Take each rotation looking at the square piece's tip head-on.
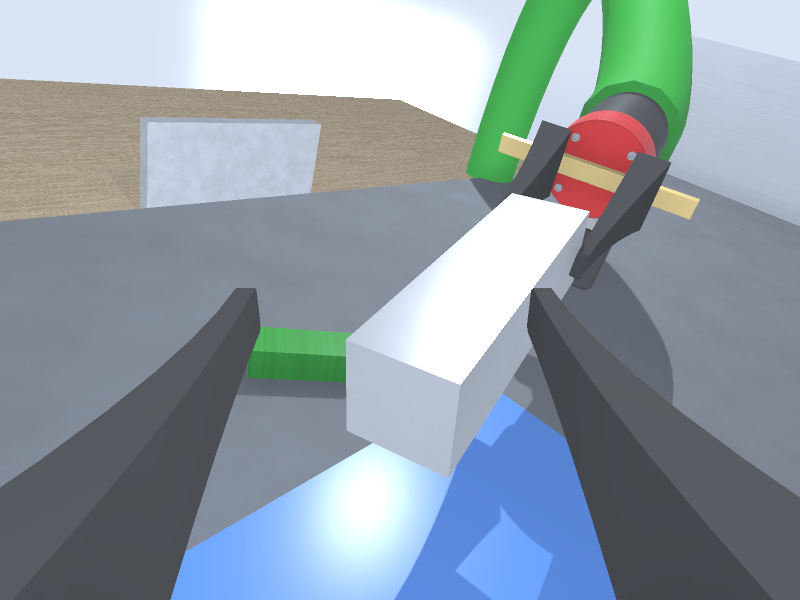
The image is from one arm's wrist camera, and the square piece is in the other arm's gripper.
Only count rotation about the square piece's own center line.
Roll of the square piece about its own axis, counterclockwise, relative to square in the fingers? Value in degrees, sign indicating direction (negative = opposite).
8
